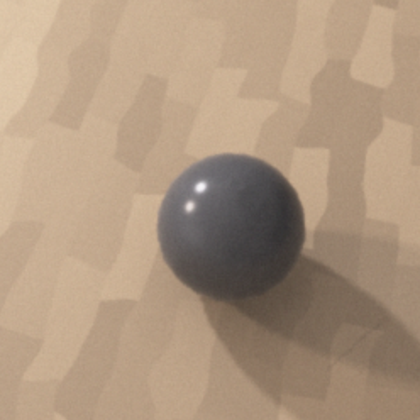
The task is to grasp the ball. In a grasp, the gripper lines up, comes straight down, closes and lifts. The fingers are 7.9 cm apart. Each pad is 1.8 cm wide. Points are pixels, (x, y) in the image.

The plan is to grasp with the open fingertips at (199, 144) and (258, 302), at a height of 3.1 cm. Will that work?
Yes
